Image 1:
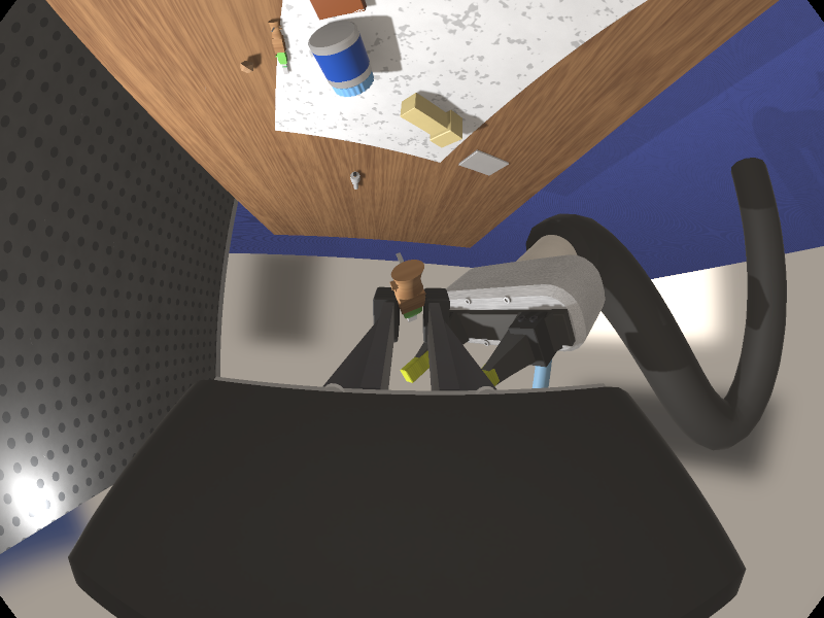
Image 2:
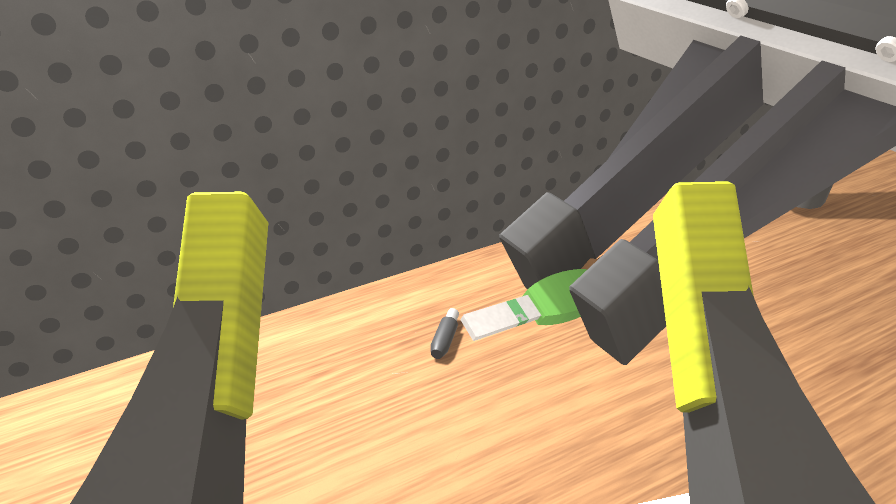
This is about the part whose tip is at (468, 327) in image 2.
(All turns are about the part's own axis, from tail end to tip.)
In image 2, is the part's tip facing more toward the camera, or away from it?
toward
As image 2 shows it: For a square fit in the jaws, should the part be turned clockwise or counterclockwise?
counterclockwise
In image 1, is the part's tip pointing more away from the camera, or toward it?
away
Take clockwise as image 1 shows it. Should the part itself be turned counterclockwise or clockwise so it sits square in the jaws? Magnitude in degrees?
clockwise, 23°
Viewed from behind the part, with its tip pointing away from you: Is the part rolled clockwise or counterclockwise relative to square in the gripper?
counterclockwise
